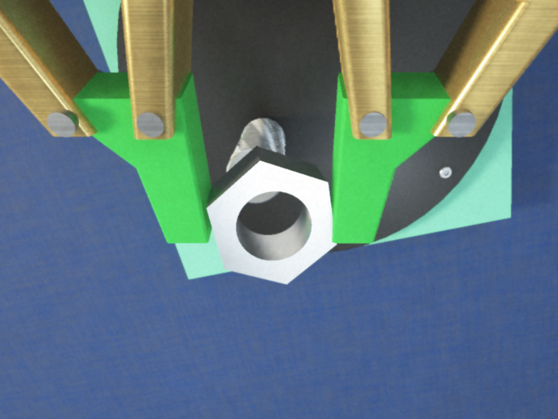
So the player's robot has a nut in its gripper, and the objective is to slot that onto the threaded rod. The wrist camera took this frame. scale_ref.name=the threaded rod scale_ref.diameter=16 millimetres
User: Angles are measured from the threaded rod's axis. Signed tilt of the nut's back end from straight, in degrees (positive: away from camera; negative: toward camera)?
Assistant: -2°

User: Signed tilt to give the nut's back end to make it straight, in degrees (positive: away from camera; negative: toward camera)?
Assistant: +2°

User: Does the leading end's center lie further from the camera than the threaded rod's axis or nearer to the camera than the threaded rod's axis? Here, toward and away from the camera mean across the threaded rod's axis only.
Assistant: further

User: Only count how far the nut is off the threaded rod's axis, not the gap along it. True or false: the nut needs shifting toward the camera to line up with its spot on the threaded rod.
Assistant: True

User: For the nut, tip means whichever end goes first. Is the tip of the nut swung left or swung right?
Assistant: It's swung left.

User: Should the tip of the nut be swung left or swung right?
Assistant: It should be swung right.

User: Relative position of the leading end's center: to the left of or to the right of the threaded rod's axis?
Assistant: right
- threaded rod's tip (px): [254, 177]
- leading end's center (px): [269, 204]
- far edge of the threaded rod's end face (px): [250, 201]
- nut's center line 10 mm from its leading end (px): [272, 220]
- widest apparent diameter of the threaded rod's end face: 54 px
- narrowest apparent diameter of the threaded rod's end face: 51 px
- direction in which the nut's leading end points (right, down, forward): [-0.14, -0.43, 0.89]
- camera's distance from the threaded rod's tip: 11.6 cm
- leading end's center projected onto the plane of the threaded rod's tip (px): [271, 186]
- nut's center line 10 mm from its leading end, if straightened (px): [267, 221]
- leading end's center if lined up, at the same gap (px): [250, 194]
